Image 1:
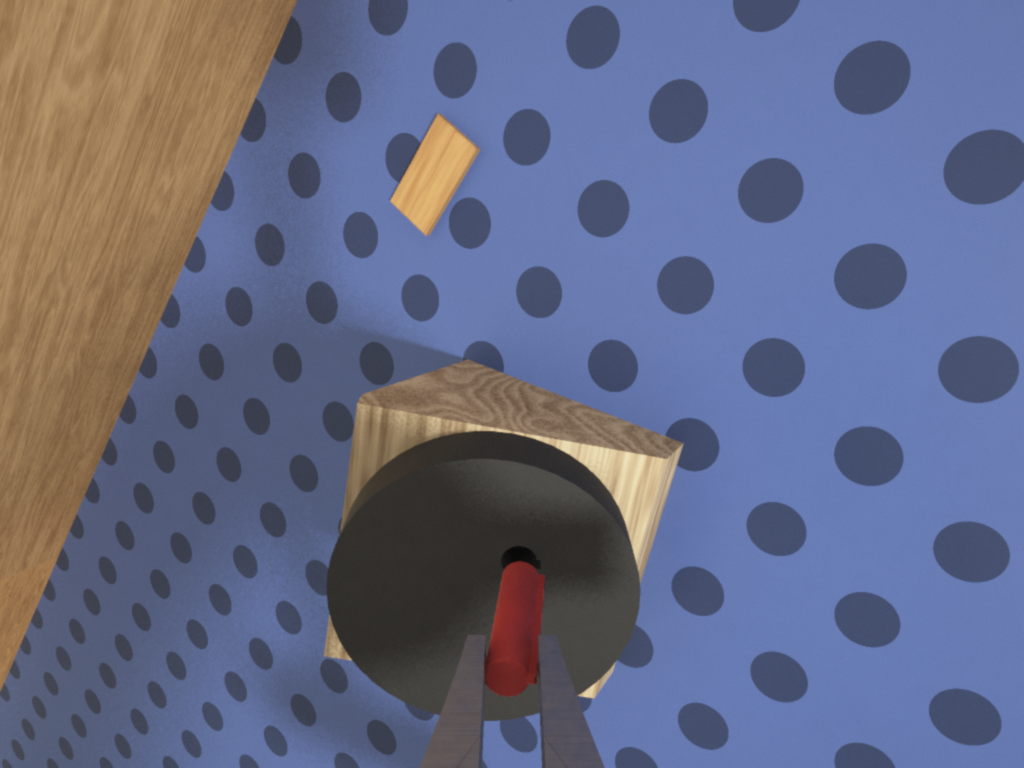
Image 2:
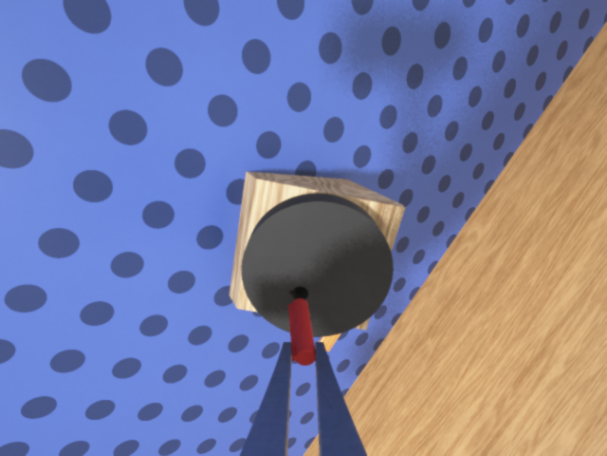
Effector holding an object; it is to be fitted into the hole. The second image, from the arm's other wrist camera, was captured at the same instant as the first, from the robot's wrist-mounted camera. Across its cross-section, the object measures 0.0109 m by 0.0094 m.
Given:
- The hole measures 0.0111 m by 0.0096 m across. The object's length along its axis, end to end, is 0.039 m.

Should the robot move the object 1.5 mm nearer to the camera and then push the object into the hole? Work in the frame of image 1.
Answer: Not yet. That move goes the wrong way. Tilt the object's back end 5° to the right and 4° further from the camera, pivoting on its tip. Twist it 11° clockwise, as seen from its back end. Shift the object 1.5 mm further from the camera. Then guide it straight in.
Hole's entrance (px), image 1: (518, 561)
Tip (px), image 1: (520, 576)
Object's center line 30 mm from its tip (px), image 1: (510, 652)
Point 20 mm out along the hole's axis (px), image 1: (519, 609)
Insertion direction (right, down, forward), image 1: [0.00, -0.35, 0.94]
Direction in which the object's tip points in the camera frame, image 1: [0.09, -0.28, 0.95]
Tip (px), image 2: (299, 304)
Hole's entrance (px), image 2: (300, 293)
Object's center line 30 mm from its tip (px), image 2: (304, 344)
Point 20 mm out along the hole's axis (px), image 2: (299, 314)
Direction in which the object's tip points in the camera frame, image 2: [-0.09, -0.41, 0.91]
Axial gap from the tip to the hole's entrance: 9.0 mm
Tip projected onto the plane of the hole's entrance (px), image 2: (299, 296)
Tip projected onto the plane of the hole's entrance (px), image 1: (520, 556)
